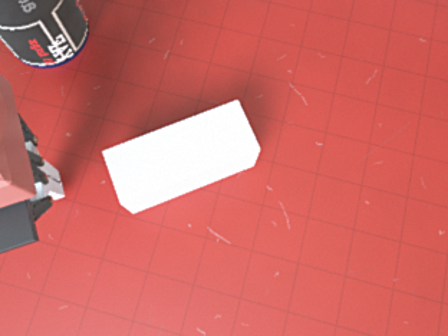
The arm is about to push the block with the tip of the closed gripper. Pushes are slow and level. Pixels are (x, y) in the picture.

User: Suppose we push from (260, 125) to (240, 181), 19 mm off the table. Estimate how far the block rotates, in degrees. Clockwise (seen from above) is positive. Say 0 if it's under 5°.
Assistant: 23
